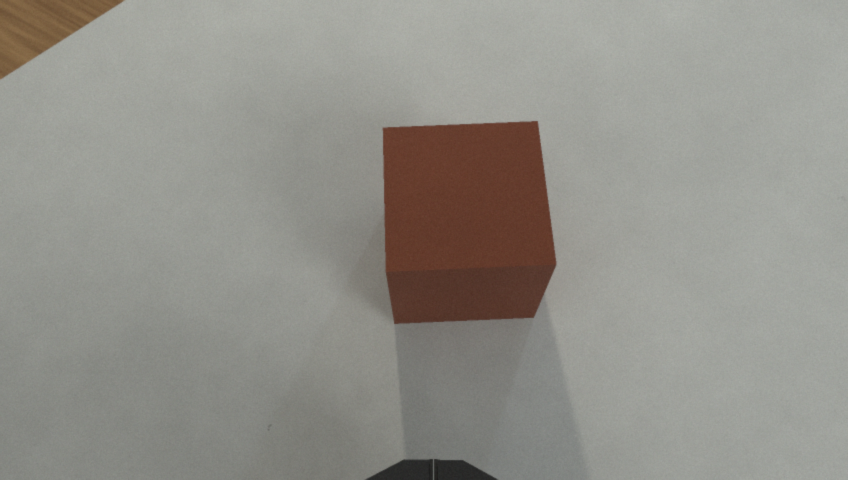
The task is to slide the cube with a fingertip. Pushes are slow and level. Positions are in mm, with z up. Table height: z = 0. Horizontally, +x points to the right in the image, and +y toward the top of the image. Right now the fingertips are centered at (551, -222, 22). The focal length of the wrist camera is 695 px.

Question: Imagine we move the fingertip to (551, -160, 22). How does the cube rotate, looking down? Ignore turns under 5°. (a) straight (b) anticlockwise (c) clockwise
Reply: c
